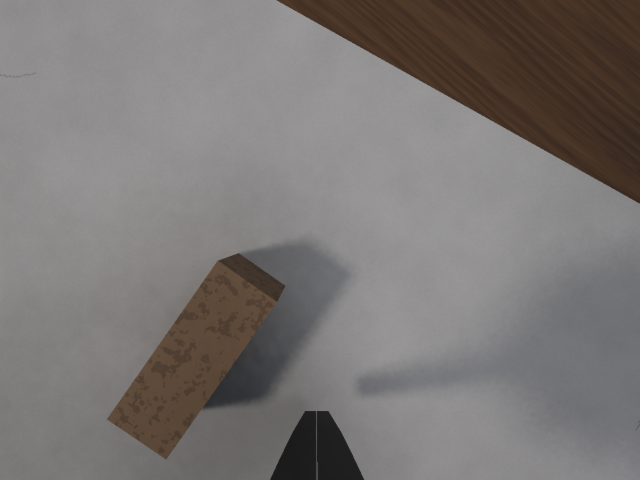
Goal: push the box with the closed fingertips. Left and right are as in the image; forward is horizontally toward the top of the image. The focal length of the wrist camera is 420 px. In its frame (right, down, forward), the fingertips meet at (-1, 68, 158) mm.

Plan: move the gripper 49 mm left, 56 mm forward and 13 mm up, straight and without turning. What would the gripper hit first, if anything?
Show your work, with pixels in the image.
Path of the gripper's tip: (316, 420) to (174, 276)
Height above the table: 26 mm to 38 mm
After 34 mm, a finger hits the box at (238, 354).
Answer: The box

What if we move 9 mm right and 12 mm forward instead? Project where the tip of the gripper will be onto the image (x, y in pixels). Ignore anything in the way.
(340, 387)

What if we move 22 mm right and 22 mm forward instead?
(375, 361)
